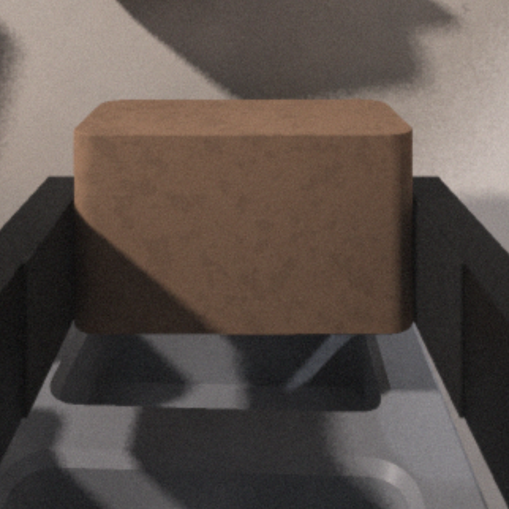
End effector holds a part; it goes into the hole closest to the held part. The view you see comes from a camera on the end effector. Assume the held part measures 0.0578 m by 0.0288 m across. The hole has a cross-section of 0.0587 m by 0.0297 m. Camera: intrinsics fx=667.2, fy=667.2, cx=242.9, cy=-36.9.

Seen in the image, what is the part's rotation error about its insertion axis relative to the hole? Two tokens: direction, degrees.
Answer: anticlockwise 2

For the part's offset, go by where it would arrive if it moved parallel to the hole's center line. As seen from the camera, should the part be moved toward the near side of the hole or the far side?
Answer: far

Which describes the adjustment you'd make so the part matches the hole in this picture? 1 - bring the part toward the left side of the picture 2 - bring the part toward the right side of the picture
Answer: 1
